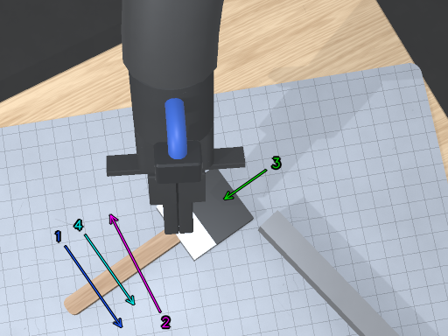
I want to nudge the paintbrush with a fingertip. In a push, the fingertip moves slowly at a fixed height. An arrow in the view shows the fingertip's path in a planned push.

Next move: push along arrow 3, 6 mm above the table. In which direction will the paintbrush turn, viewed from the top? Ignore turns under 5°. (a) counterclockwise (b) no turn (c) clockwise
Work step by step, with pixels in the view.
The push goes from (265, 170) to (224, 198).
In the view, it goes mostly left.
The center of mass is at (175, 234).
The push's line passes through the center of mass.
Pushing left, through the center of mass, slides it with almost no turn.
Answer: b
